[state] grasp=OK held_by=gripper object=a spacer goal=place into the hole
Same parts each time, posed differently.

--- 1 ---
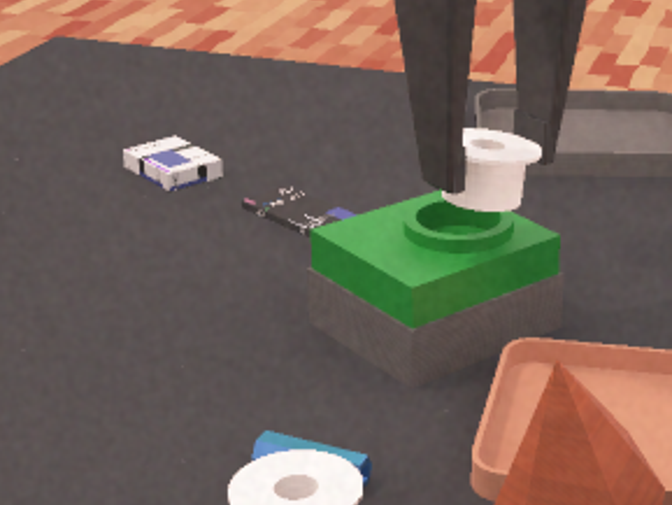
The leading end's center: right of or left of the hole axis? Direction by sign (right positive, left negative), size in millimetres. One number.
10
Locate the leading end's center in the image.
(481, 198)
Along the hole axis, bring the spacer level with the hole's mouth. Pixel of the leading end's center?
(480, 236)

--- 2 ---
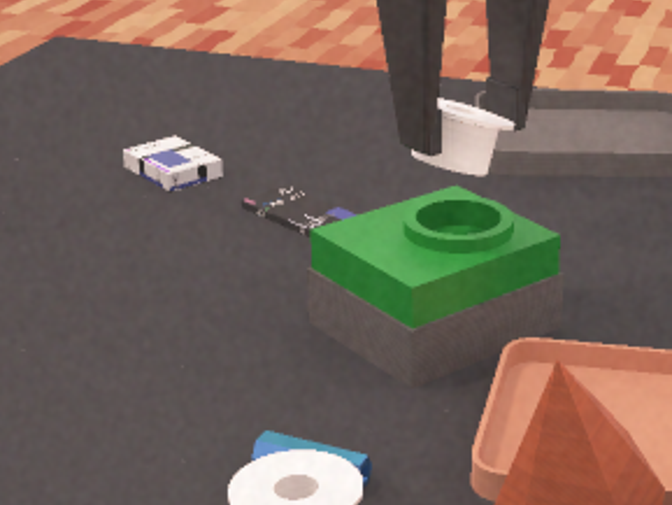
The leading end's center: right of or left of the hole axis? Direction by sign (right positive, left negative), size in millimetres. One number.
-5
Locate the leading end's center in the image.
(449, 163)
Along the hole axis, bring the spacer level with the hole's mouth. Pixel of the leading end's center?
(448, 219)

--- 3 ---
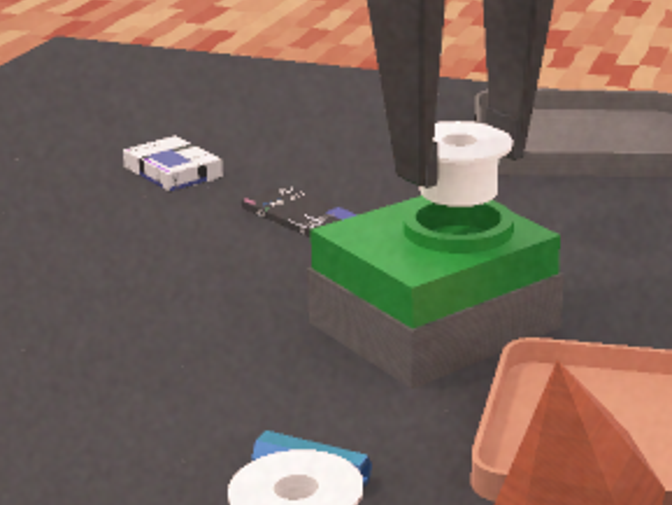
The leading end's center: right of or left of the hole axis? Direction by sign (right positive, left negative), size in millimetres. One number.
0
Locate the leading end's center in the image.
(458, 190)
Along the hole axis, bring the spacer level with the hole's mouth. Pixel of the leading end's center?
(458, 216)

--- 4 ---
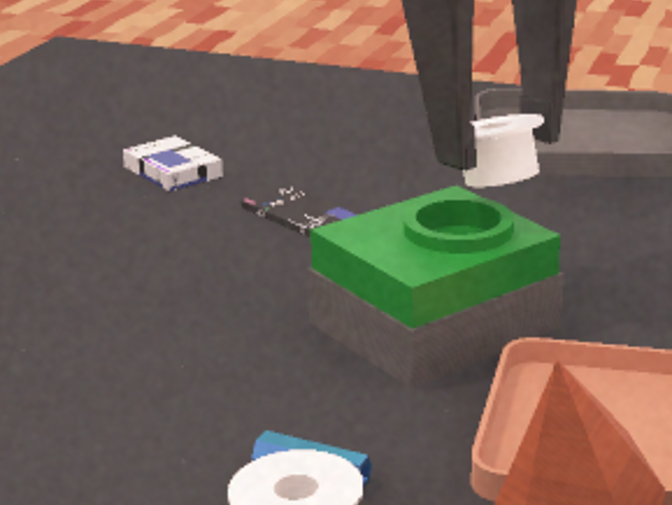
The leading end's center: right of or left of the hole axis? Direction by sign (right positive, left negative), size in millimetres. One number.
20
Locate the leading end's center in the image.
(502, 177)
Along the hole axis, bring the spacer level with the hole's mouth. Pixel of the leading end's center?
(501, 198)

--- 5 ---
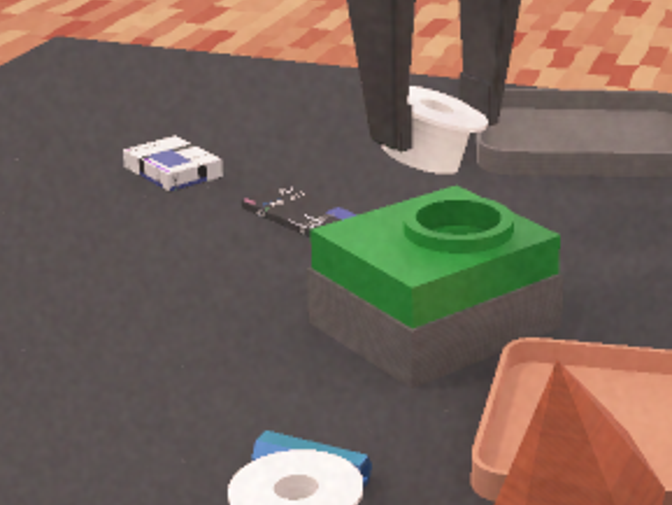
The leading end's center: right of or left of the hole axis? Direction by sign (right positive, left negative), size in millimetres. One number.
-17
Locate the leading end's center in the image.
(420, 157)
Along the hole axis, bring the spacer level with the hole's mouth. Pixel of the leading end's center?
(420, 219)

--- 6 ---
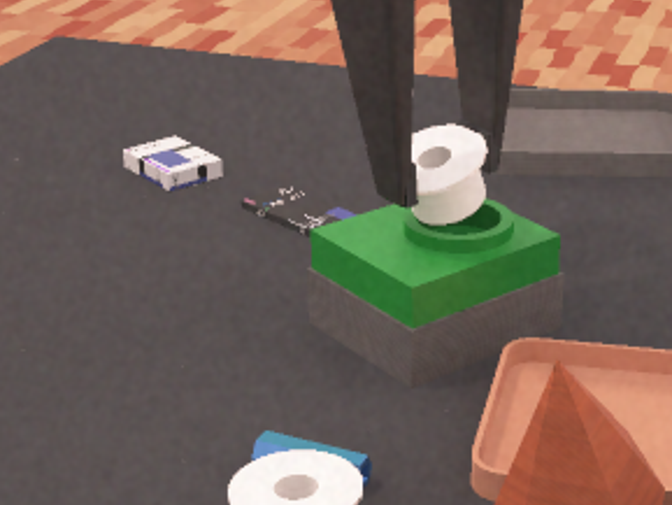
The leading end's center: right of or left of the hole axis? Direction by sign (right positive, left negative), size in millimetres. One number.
-5
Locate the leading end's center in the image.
(448, 199)
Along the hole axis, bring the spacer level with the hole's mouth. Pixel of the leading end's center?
(448, 212)

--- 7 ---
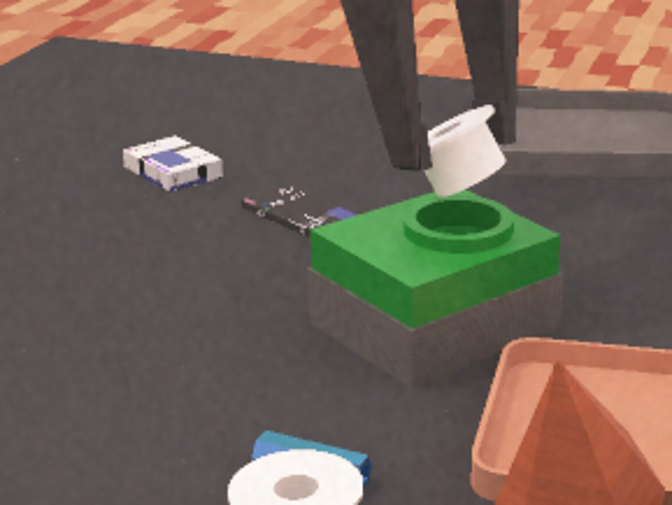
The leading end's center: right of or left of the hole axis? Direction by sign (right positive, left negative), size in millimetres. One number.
6
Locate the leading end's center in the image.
(471, 177)
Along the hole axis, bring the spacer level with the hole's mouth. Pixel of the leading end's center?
(471, 211)

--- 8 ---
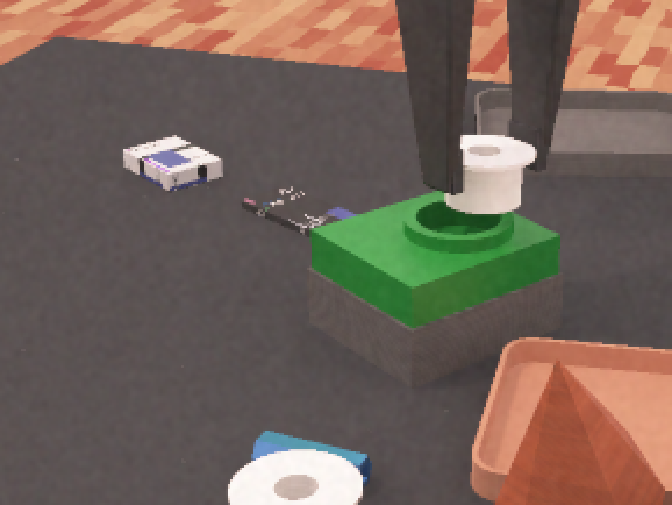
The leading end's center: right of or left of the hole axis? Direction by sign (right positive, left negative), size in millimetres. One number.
11
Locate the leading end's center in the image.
(483, 201)
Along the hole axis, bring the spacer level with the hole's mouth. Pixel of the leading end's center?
(482, 208)
